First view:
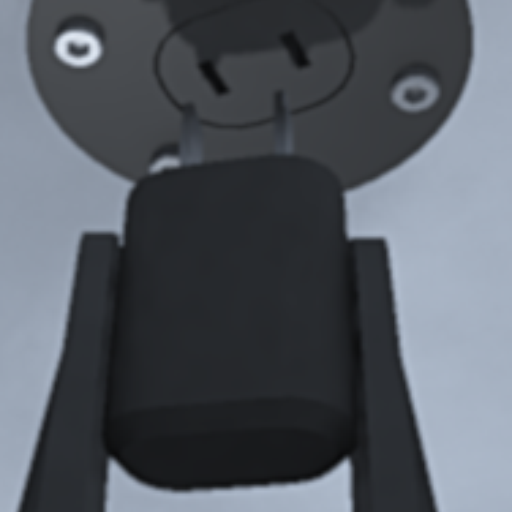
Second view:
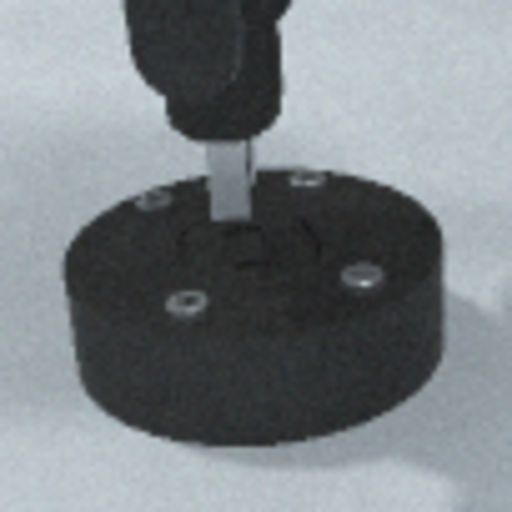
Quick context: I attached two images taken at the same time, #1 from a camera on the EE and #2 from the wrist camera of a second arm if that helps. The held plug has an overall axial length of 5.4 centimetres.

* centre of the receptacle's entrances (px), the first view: x=254, y=64
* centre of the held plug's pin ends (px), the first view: x=238, y=110
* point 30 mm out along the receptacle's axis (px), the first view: x=253, y=227
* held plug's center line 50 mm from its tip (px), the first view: x=229, y=427
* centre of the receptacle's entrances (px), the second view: x=249, y=246
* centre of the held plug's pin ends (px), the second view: x=234, y=203
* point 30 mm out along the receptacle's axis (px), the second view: x=234, y=77
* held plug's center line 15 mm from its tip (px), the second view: x=227, y=119
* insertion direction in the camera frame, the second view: [0.05, 0.89, 0.46]
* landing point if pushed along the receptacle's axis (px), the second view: x=238, y=239
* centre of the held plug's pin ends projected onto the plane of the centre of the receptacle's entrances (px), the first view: x=238, y=77
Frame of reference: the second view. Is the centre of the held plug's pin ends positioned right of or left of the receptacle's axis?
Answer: left
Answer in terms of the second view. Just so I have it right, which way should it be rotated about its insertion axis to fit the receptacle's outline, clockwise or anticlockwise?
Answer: Anticlockwise
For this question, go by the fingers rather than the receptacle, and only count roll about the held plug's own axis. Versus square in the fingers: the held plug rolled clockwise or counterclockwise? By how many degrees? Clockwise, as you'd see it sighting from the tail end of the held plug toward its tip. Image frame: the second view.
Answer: counterclockwise, 12.1 degrees
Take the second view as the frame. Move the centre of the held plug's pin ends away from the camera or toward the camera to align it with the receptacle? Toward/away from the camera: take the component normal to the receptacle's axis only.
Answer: toward
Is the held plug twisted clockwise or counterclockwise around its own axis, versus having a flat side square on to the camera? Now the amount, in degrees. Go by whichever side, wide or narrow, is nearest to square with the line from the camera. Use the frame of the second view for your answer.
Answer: Can't tell exactly from this view: probably between 22.0 degrees clockwise and 6.0 degrees counterclockwise. I'd look again from closer, or from another side.
